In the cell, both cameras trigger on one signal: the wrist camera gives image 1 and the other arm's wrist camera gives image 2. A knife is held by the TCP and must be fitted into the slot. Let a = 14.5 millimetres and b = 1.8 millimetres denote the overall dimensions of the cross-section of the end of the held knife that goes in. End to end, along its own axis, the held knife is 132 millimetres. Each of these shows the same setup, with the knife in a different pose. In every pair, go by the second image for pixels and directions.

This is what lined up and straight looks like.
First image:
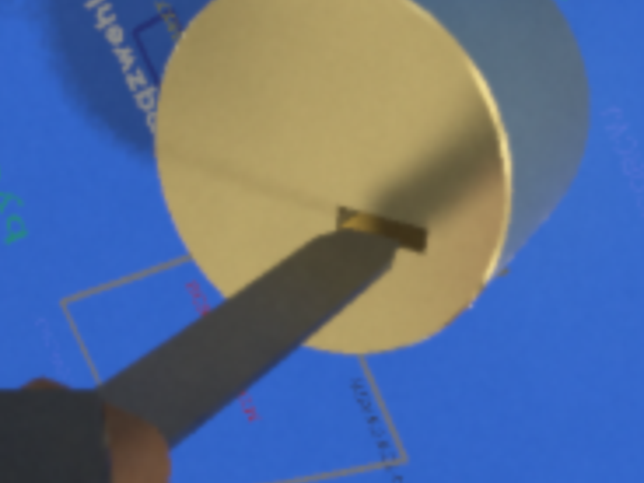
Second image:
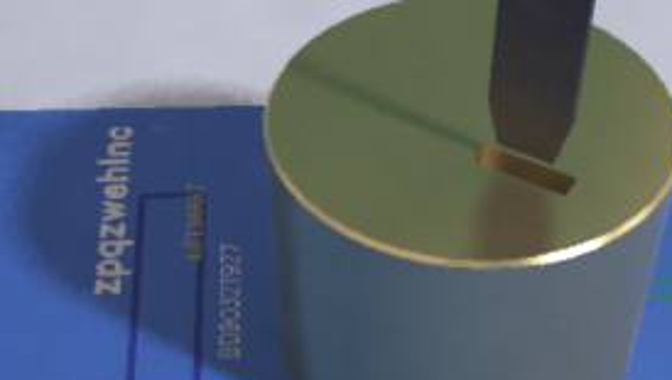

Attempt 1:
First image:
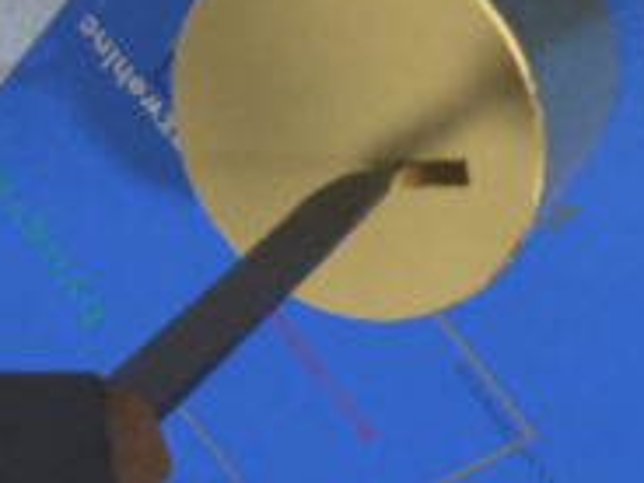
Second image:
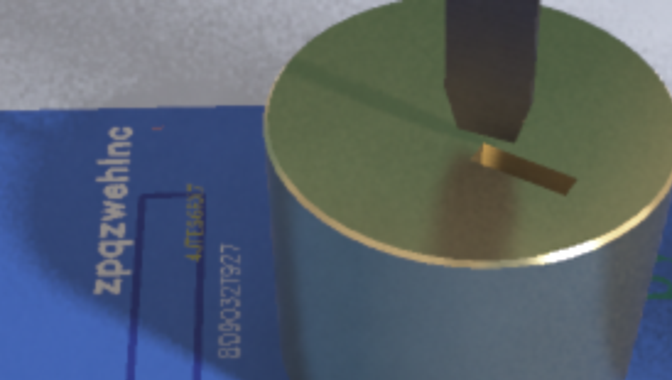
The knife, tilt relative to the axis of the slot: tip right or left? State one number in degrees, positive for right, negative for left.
+2.4
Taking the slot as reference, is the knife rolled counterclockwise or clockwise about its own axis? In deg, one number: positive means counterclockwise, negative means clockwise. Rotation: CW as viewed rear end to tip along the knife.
+6.7
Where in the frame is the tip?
x=486, y=134

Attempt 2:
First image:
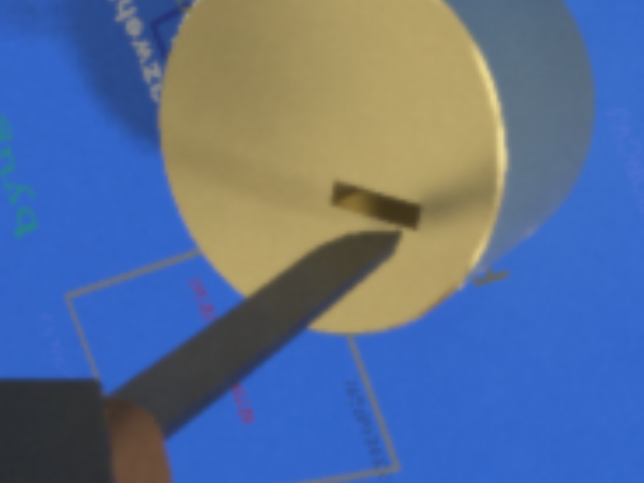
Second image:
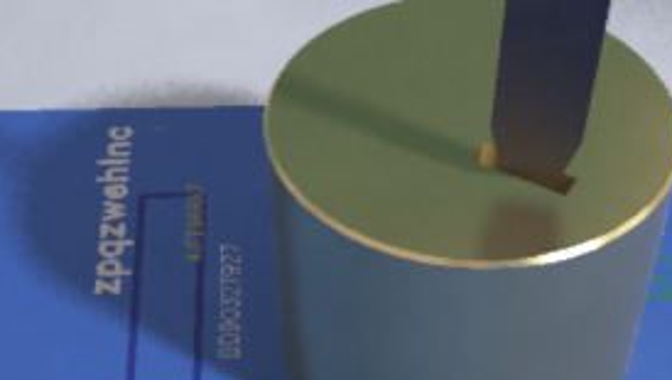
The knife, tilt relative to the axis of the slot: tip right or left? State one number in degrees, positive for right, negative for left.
-1.1
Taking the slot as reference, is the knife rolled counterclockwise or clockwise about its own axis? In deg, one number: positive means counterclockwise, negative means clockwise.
+18.1
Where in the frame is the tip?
x=530, y=168

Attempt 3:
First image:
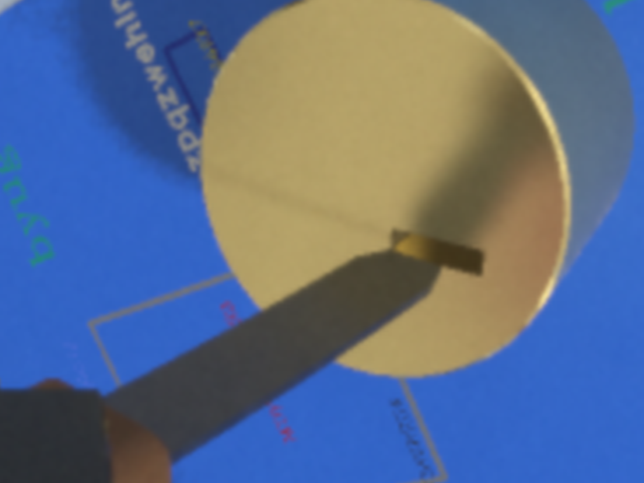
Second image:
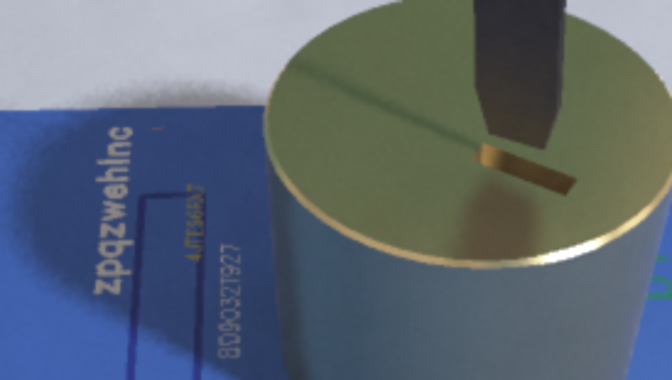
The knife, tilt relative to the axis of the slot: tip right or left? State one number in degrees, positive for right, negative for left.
+5.4
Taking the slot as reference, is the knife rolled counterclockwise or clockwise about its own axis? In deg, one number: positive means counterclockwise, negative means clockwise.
-2.8
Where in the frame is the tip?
x=517, y=140

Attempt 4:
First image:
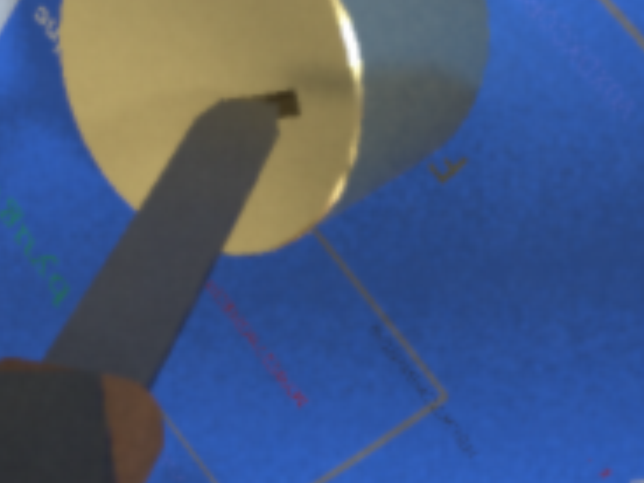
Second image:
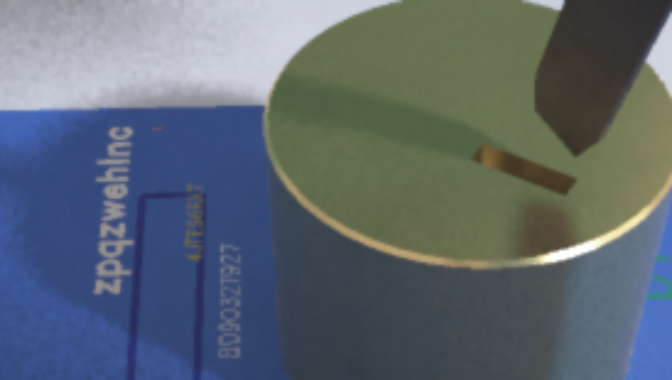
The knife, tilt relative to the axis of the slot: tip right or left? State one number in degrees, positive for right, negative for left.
-8.9
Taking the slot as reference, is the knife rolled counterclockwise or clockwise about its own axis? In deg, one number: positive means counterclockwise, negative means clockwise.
-19.5
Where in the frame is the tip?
x=557, y=132

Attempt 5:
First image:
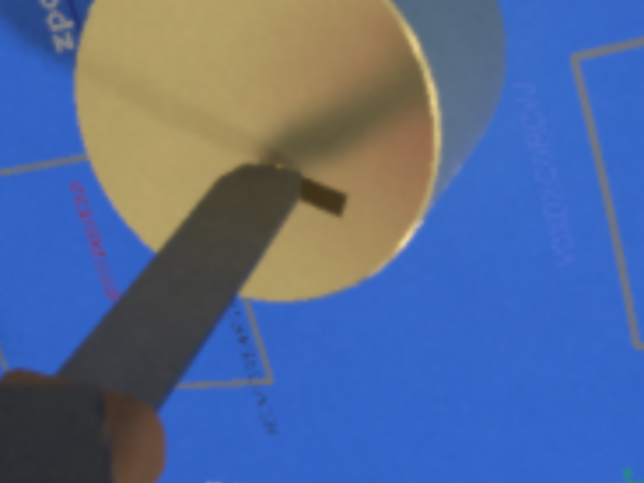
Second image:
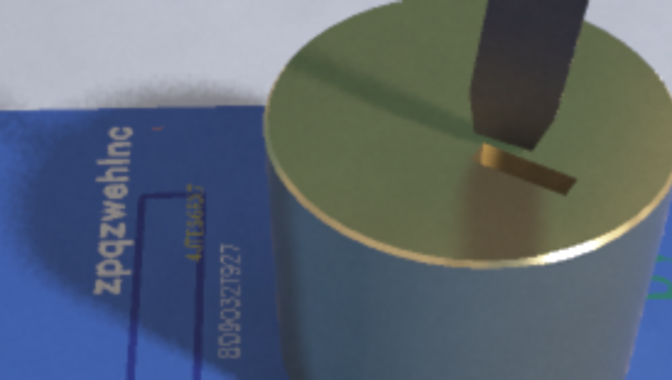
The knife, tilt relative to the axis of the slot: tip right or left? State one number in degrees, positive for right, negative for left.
-5.9
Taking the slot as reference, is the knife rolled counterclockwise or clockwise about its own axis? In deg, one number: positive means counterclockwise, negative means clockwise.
+11.8
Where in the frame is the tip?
x=503, y=140
